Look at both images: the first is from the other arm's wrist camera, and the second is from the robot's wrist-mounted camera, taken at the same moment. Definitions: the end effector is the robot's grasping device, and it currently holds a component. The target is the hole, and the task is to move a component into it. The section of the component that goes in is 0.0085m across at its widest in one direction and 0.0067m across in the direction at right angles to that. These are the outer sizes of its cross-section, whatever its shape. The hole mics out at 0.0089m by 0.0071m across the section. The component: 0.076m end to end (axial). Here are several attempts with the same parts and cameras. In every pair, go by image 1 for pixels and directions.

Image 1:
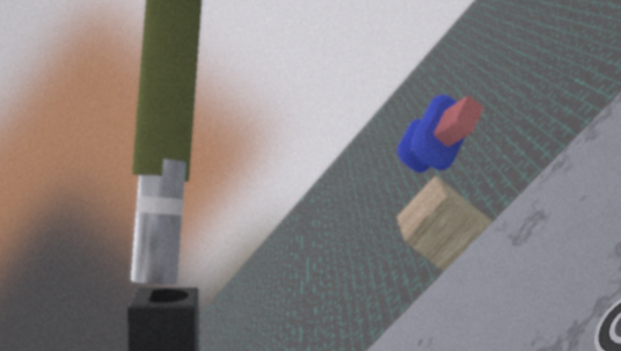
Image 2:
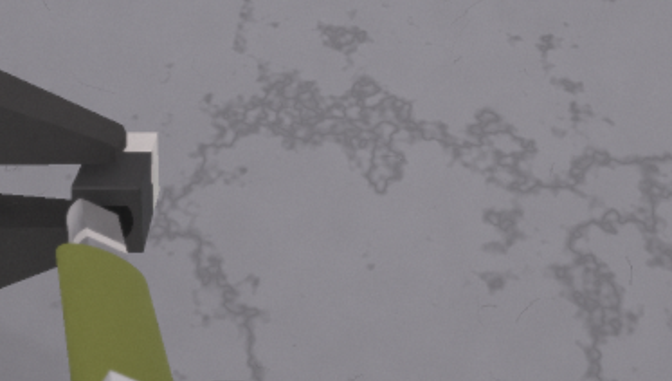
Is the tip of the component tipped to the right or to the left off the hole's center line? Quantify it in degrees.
left, 5°
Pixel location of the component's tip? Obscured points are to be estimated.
(153, 282)
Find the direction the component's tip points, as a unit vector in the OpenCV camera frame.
[-0.07, 0.99, -0.08]

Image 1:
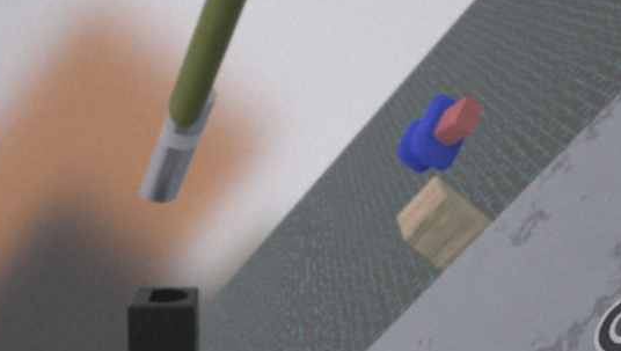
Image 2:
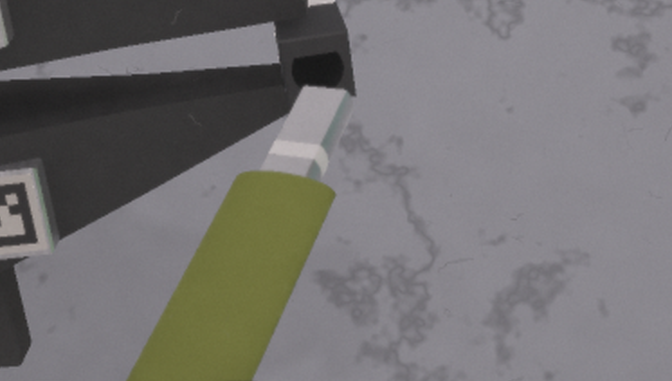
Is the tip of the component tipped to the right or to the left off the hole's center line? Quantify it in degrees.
left, 17°
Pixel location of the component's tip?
(155, 187)
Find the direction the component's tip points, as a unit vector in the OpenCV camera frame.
[-0.34, 0.75, 0.56]

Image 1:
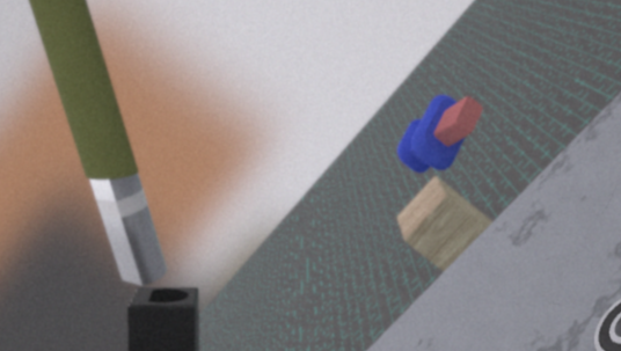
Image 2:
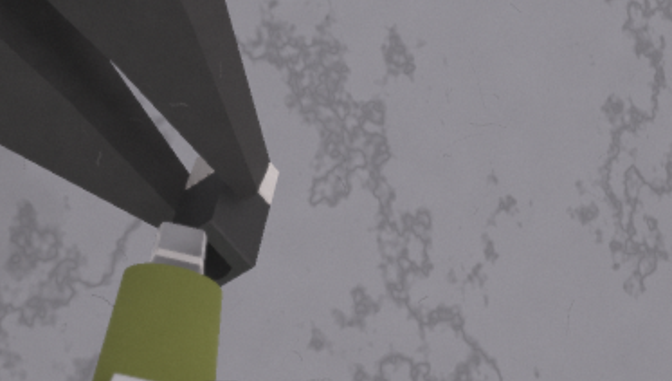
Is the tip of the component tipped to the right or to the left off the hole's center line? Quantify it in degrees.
right, 15°
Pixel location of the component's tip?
(144, 277)
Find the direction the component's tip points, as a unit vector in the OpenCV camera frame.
[0.26, 0.94, 0.22]

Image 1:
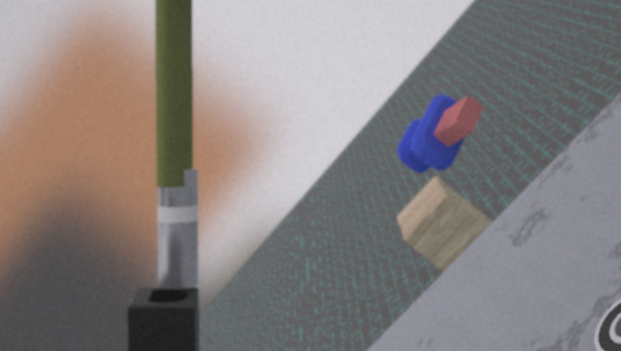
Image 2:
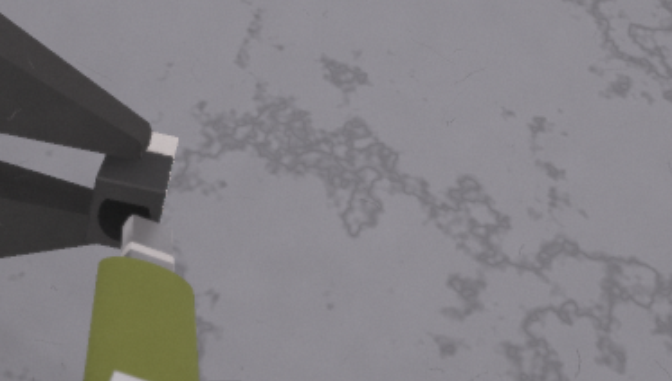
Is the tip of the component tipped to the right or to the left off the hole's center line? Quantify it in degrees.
0°
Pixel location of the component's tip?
(175, 284)
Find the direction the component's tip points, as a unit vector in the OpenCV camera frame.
[0.00, 1.00, 0.05]

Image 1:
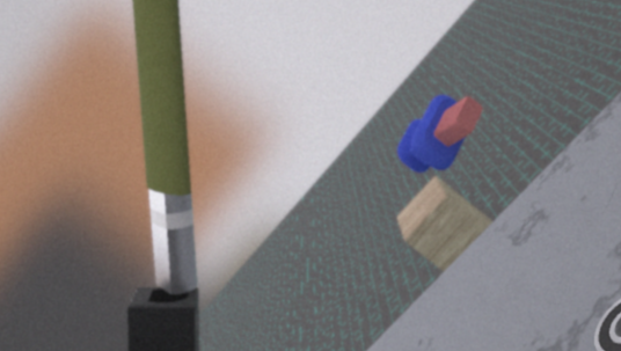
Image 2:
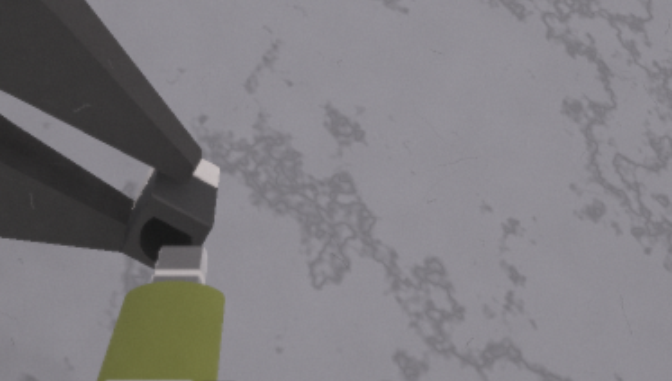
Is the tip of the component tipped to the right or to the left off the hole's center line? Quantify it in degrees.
right, 3°
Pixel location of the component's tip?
(175, 287)
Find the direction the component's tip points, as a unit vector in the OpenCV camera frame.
[0.05, 0.98, 0.17]
